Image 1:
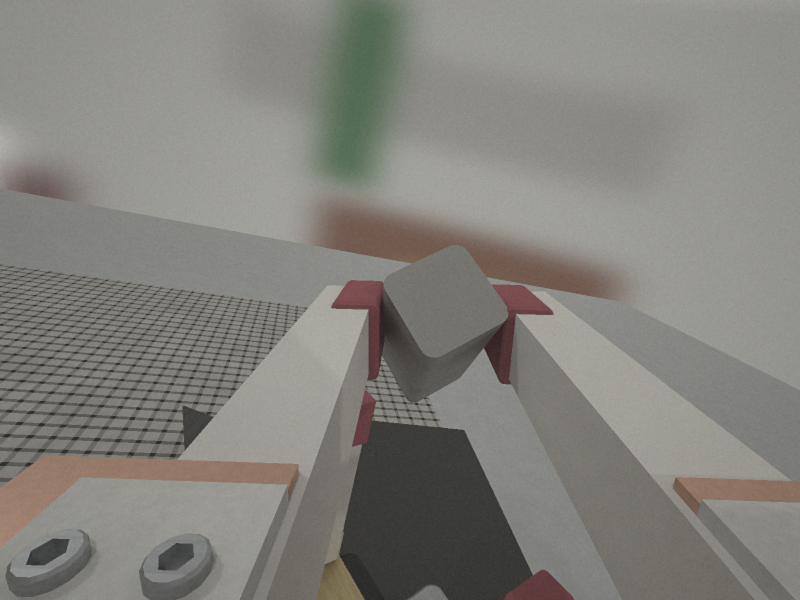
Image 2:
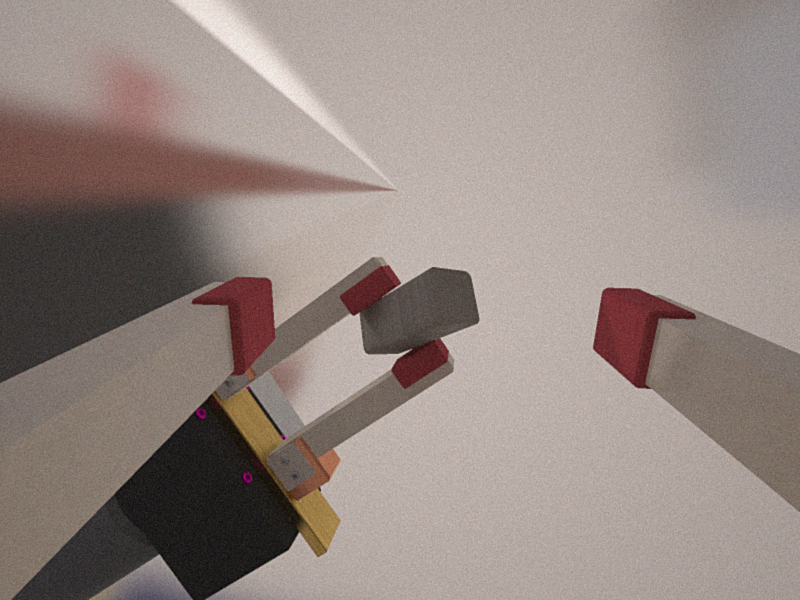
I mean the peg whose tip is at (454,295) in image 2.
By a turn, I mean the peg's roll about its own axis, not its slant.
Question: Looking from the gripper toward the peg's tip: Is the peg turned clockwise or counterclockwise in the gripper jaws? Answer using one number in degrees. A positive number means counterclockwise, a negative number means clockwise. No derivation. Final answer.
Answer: 31.3
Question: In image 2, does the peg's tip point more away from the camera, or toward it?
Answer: toward
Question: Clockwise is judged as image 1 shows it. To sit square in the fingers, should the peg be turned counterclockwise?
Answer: no
